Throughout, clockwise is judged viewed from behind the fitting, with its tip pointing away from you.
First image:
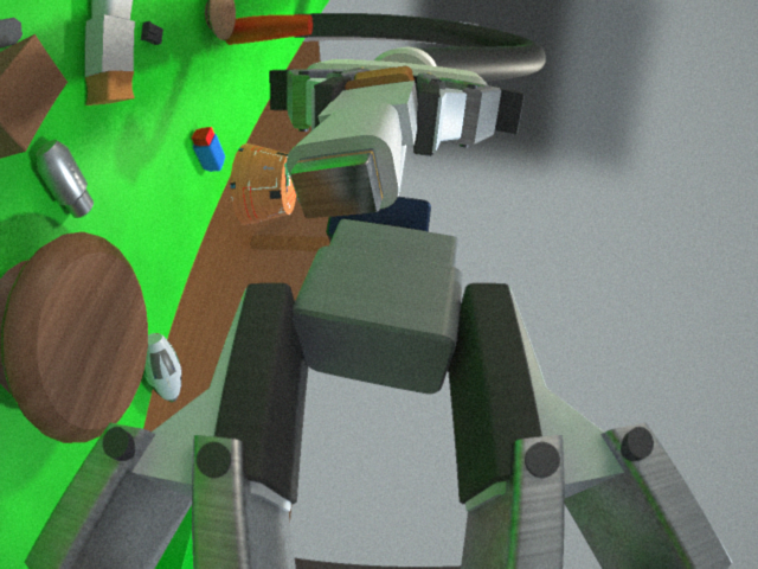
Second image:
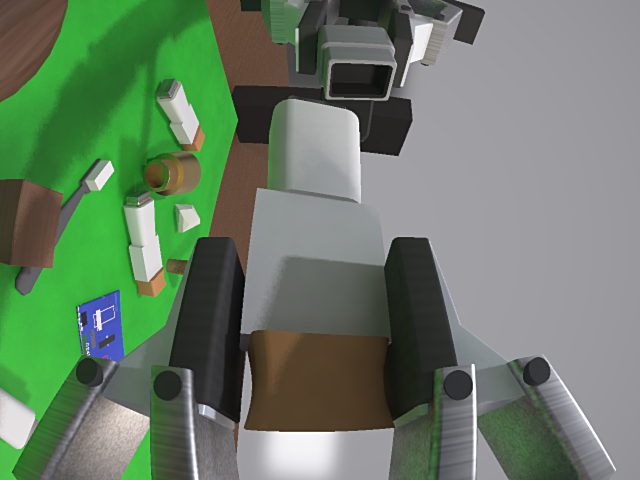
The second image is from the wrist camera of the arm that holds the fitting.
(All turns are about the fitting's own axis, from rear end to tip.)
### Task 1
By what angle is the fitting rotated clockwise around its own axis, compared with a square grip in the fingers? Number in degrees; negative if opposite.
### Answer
13
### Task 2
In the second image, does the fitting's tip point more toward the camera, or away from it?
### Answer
away
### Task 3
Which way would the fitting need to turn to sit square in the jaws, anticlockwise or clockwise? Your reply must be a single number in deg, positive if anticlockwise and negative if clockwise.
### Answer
13
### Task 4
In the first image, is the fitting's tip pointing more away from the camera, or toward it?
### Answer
toward
